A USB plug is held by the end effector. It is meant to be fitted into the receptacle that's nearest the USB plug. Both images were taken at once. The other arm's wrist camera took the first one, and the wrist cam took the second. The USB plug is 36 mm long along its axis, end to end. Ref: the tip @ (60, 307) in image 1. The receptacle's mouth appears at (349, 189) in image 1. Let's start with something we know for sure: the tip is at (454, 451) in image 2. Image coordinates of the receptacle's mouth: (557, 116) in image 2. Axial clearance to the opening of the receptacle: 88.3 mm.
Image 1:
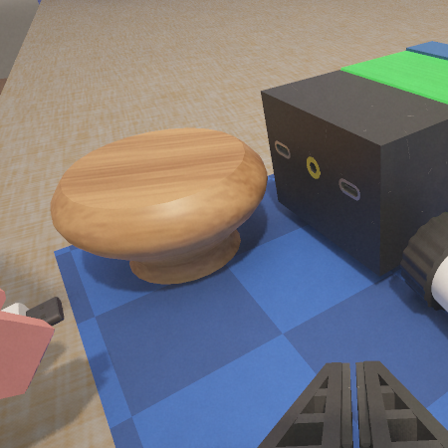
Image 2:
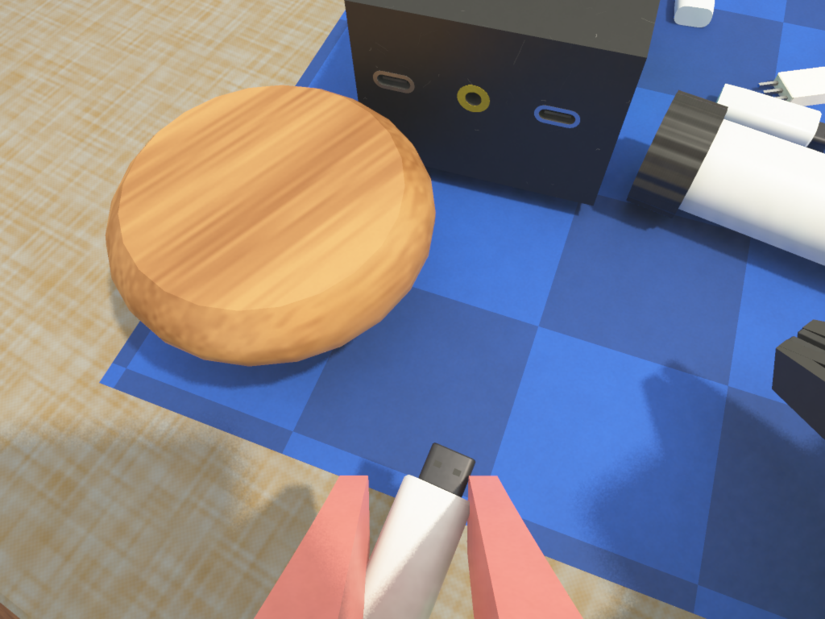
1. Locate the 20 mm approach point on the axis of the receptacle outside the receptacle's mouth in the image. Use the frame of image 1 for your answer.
(300, 210)
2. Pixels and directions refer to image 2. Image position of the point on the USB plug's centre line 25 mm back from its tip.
(397, 591)
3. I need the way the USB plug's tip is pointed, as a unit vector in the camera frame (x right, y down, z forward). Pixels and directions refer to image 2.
[0.40, -0.87, 0.28]
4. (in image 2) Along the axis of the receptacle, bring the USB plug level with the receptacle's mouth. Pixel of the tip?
(559, 108)
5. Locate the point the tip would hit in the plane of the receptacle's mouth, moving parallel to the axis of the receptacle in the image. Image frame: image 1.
(349, 182)
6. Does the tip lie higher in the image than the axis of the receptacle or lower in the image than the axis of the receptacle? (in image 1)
Higher
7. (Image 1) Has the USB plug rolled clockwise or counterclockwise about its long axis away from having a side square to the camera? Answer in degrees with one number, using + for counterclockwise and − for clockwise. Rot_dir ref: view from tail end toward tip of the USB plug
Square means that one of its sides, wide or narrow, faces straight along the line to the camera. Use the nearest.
-35
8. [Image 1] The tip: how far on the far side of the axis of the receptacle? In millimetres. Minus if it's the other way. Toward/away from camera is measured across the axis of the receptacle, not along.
-1.7
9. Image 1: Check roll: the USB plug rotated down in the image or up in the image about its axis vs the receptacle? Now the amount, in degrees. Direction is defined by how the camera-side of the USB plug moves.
0 deg
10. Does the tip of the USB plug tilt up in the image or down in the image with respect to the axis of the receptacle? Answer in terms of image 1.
Up
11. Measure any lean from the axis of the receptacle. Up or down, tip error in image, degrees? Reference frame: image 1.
Up 4°
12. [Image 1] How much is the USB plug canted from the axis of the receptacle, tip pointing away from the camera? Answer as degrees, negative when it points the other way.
-10
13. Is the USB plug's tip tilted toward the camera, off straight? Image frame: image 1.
Yes.
